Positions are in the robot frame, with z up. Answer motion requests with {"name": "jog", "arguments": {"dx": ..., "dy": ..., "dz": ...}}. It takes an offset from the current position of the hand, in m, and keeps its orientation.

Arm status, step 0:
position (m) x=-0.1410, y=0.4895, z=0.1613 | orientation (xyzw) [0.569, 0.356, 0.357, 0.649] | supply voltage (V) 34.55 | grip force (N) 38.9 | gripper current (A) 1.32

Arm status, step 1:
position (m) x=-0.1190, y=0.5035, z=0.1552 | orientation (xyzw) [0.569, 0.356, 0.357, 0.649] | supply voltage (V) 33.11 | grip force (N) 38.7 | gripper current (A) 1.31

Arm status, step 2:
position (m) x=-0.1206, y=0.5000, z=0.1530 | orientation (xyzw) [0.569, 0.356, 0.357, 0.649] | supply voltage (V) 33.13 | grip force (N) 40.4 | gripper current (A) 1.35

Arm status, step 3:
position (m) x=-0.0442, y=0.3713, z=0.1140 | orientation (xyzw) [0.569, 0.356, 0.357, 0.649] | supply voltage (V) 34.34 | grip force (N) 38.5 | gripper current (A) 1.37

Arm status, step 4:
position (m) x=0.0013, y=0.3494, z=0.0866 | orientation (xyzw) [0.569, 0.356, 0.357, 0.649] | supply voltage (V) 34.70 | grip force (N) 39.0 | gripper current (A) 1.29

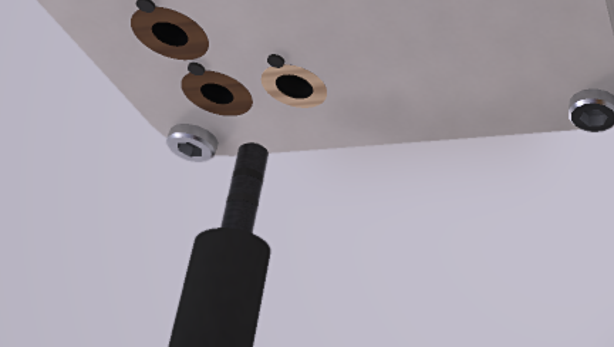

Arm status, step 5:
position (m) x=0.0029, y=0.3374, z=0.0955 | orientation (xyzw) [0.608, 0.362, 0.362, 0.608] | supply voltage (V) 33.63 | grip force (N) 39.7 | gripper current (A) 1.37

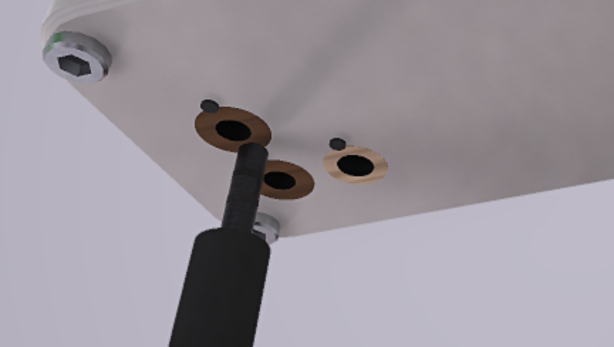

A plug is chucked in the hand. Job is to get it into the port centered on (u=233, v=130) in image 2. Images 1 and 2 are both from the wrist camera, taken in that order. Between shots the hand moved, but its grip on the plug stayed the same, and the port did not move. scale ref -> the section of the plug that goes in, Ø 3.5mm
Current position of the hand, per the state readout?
x=0.0029, y=0.3374, z=0.0955

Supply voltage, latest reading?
33.63 V
